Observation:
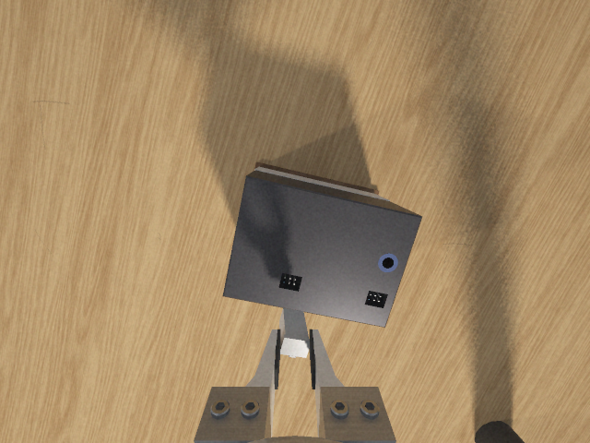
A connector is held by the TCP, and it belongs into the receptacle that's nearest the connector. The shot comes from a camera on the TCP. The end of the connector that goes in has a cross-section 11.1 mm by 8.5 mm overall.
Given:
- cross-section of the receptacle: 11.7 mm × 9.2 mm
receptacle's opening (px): [290, 282]
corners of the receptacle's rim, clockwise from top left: [282, 272], [302, 277], [298, 291], [278, 287]
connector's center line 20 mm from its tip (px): [294, 343]
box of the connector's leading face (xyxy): [279, 307, 303, 324]
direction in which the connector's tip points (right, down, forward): [-0.09, -0.31, 0.95]
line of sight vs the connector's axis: 36°
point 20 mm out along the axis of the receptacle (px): [291, 299]
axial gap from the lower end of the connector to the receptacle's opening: 16.2 mm

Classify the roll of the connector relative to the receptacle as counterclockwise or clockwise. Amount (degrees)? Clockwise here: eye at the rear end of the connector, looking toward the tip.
clockwise, 1°

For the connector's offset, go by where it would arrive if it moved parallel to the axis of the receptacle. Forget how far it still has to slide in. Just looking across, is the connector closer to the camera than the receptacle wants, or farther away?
farther away

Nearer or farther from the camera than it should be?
farther

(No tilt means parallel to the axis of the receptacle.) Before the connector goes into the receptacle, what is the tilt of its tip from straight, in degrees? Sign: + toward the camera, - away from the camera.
+5°

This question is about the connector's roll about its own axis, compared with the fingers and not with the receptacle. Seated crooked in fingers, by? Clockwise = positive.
+15°

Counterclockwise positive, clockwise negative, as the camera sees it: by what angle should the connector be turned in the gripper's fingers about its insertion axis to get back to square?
15°

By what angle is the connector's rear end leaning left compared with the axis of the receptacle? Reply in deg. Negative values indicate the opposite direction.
-3

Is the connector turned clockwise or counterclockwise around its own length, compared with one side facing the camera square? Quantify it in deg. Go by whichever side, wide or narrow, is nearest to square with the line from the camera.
clockwise, 21°
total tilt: 6°
